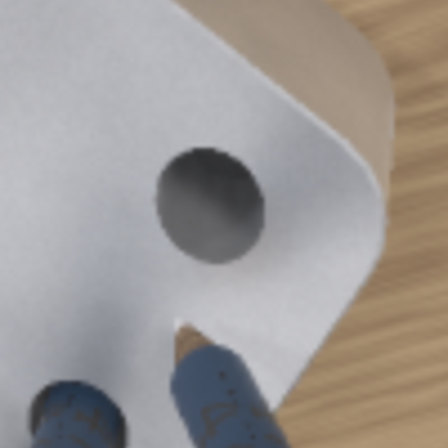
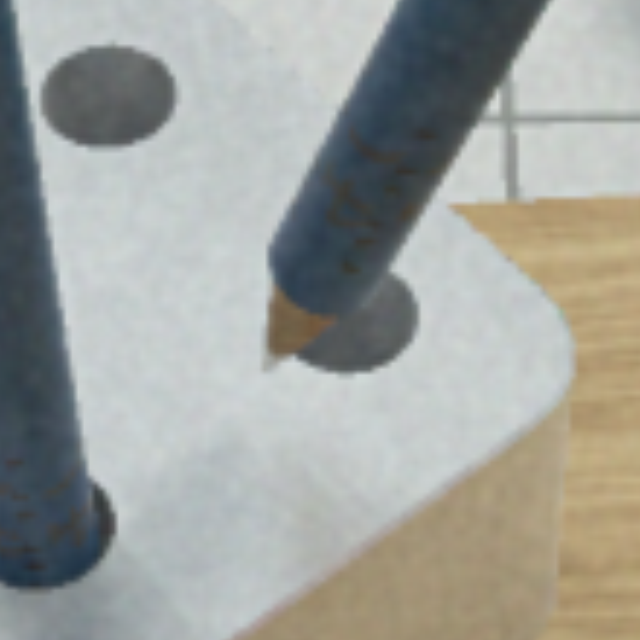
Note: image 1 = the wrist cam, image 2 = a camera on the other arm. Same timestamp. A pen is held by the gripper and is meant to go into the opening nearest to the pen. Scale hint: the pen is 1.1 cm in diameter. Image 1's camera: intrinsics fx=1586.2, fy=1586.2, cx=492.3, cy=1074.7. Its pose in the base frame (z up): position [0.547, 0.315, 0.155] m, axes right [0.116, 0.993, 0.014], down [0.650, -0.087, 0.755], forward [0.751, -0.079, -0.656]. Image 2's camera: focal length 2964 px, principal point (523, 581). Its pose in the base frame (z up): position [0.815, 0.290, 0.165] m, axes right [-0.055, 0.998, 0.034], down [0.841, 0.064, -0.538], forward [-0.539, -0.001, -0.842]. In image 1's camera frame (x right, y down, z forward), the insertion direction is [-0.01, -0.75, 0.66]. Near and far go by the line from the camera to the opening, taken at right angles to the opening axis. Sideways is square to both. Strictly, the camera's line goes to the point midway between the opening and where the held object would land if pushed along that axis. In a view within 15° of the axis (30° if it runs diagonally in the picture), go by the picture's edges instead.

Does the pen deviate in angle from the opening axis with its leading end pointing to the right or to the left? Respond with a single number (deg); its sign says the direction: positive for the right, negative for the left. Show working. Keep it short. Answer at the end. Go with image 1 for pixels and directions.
Leading end at (179, 321)
30 mm back along its center line: (230, 424)
If it were straight, that would be at (151, 425)
The difference has a component of 76.2 px to the right
At about 8.12 px/mm, that's 76.2 / 8.12 = 9.4 mm
Its rear end leans asin(9.4 / 30) = 18° that way, so its leading end points to the left
Answer: -18
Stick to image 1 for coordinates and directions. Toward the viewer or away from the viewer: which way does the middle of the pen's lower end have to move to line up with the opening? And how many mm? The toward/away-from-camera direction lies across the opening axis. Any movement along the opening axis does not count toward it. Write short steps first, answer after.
Image 1: leading end at (179, 321), opening at (210, 207)
Image 2: leading end at (266, 368), opening at (347, 316)
Let g be the gap along the axis, d the offset away from image 1's camera, and s the offset to the right in image 1
s ≈ -0.2 mm
In image 1 it looks 15.1 mm out along the axis: 0.37 g + 0.93 d = 15.1
In image 2 it looks -5.0 mm out along the axis: 0.61 g - 0.65 d - 0.46 s = -5.0
Solving: g = 6.3 mm, d = 13.7 mm
Answer: toward, 13.7 mm
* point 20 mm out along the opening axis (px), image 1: (194, 268)
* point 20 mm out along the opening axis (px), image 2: (343, 190)
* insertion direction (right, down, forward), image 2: [-0.03, 0.54, 0.84]
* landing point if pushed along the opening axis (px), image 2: (268, 405)
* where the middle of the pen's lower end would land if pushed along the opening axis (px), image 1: (184, 302)
